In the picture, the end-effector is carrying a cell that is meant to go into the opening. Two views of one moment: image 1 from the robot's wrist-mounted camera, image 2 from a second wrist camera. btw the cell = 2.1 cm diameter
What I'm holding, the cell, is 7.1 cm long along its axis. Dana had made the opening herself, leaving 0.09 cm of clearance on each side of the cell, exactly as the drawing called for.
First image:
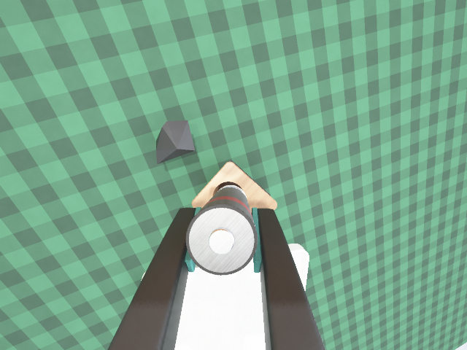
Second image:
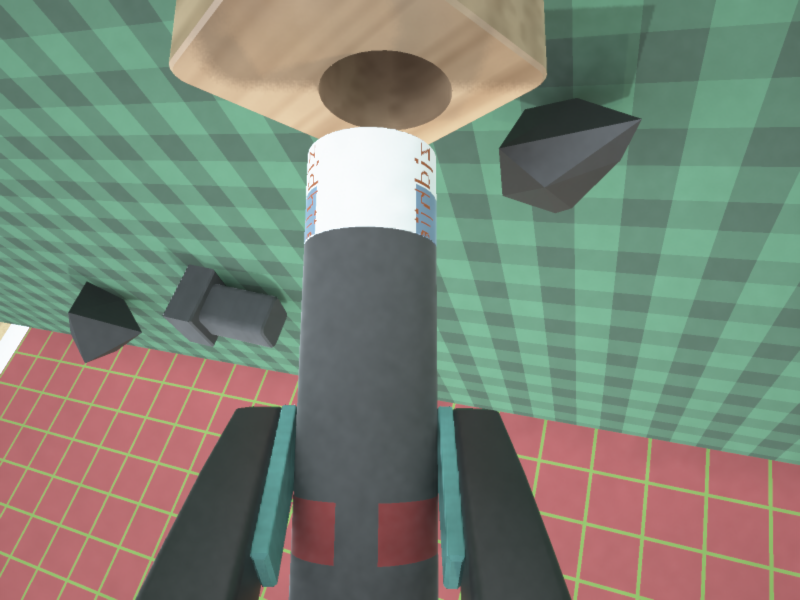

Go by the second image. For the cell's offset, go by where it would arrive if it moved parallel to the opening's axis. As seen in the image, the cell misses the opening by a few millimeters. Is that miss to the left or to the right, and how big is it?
To the left, 1.9 mm
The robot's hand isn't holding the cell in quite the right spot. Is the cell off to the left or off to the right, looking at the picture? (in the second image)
It's off to the left.
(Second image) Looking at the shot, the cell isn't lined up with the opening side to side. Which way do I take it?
Right
